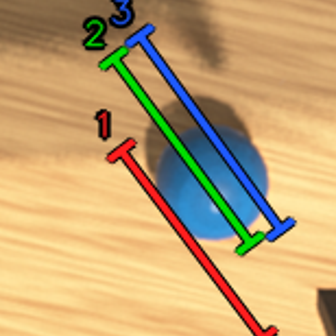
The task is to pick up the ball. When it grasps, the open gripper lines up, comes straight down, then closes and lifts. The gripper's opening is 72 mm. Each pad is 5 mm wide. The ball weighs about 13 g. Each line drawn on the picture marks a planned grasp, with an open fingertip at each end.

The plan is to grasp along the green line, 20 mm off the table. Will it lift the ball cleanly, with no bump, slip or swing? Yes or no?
Yes
